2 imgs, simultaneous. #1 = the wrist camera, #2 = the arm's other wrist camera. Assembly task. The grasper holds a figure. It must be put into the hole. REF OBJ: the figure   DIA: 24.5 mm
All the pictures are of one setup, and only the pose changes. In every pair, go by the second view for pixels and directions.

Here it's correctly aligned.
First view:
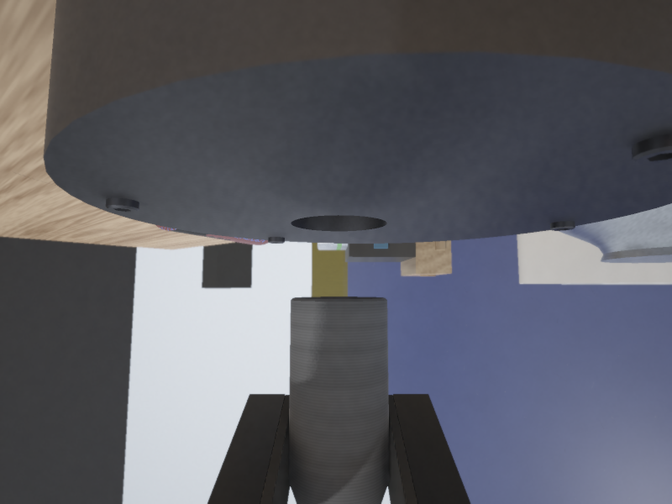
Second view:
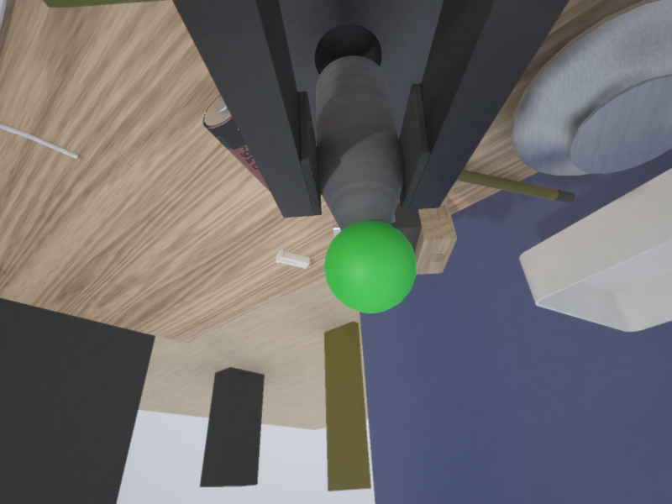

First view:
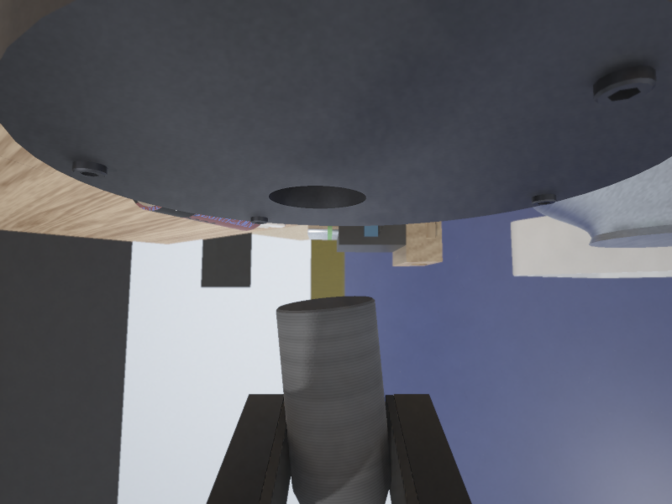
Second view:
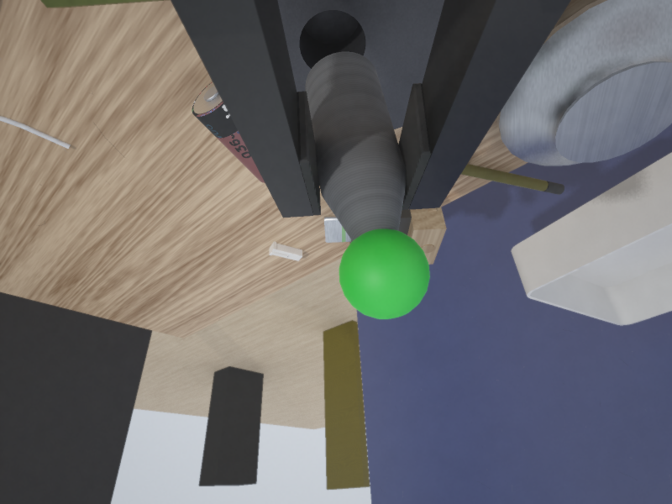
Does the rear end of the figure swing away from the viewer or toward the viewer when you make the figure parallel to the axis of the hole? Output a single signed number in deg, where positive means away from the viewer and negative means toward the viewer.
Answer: -5
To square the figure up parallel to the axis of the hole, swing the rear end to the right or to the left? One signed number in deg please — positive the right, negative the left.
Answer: -5
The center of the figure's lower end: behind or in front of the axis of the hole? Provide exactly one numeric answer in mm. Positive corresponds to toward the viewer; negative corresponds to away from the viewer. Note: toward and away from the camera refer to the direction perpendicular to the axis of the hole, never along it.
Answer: 0.7
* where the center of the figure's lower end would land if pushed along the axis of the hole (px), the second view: [338, 43]
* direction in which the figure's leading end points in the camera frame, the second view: [-0.14, -0.86, 0.48]

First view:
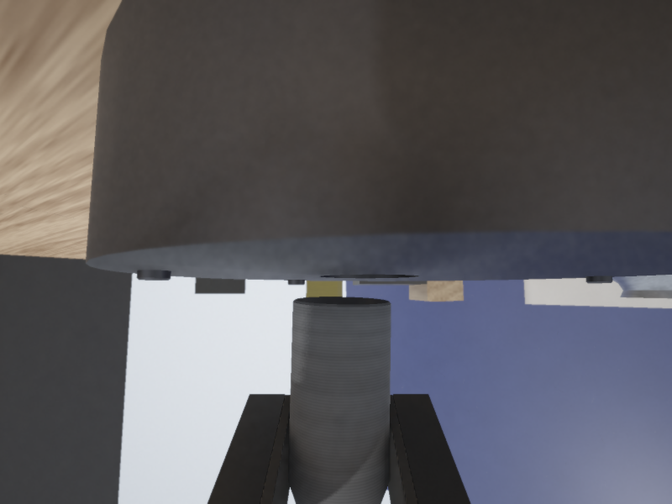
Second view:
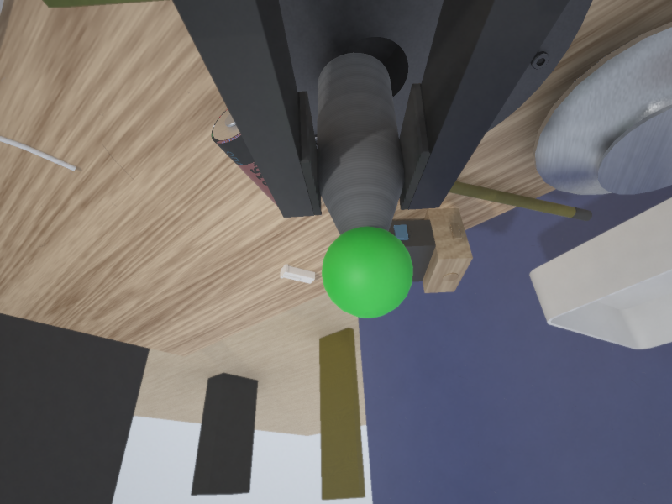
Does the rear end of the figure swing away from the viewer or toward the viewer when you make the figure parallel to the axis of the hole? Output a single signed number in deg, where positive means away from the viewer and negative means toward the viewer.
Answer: -3
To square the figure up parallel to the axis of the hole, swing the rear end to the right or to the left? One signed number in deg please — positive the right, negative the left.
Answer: 2
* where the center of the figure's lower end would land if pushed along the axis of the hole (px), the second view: [352, 76]
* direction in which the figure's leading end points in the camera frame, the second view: [-0.03, -0.86, 0.51]

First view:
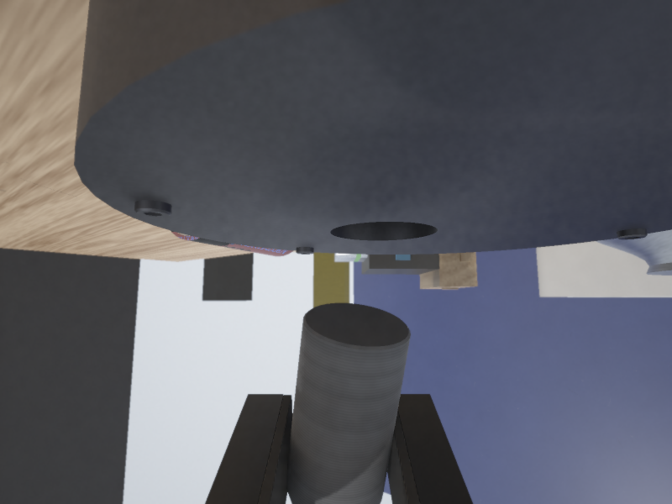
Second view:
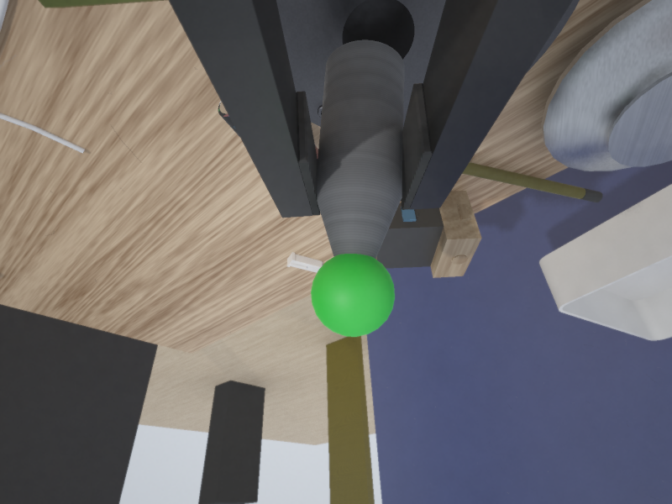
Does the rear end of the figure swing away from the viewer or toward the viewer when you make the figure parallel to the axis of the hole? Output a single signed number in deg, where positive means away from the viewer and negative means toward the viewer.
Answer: -18
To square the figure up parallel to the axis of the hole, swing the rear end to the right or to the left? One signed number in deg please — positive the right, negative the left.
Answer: 11
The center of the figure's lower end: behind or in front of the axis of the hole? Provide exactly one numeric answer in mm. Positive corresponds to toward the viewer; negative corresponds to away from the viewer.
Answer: 1.6
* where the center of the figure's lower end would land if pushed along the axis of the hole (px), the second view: [359, 37]
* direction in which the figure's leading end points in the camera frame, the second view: [0.06, -0.96, 0.26]
